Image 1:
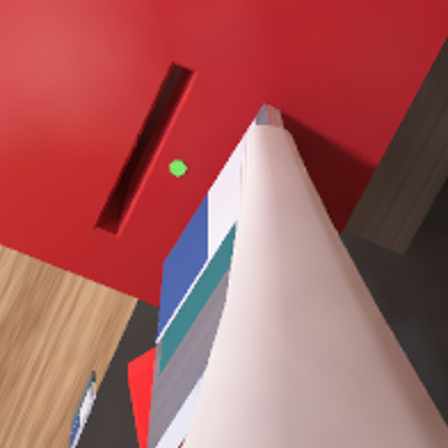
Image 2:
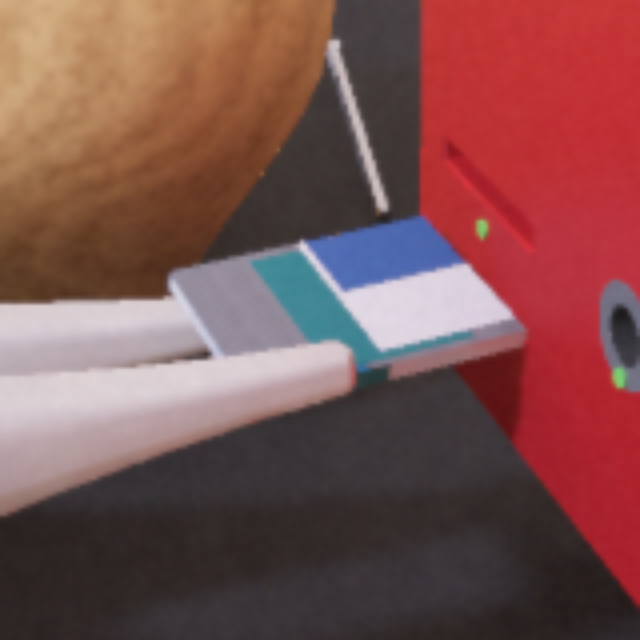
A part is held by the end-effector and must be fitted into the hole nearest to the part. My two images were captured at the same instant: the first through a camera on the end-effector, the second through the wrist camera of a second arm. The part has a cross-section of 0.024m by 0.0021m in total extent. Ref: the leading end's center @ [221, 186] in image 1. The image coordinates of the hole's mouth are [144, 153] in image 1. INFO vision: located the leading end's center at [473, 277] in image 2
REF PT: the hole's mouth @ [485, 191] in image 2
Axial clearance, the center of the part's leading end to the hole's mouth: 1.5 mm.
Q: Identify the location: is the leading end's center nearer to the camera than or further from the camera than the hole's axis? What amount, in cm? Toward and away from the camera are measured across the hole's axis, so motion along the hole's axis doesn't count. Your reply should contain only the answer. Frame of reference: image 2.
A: 0.45 cm further

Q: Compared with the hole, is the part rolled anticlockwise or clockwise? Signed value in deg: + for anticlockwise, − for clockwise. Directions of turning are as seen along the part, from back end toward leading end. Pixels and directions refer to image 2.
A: -7

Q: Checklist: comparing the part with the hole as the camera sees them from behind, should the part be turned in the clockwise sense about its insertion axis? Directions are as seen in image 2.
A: No

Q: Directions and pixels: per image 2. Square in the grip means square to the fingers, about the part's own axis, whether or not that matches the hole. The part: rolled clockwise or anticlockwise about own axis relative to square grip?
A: Clockwise

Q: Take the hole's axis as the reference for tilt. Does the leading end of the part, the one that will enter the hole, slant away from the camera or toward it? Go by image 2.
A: away

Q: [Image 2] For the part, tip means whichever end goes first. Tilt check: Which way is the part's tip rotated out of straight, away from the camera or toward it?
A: The tip is rotated 6° away from the camera.

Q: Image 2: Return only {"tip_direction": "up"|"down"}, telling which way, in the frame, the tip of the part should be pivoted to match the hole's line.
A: {"tip_direction": "down"}
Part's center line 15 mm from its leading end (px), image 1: [223, 250]
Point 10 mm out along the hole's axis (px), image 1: [134, 198]
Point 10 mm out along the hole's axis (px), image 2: [400, 205]
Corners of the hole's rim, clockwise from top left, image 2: [443, 138], [532, 228], [531, 250], [443, 159]
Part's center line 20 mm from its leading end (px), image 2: [311, 315]
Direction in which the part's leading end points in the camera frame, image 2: [0.92, -0.19, 0.35]
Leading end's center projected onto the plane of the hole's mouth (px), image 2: [485, 275]
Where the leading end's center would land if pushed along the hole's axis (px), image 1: [221, 180]
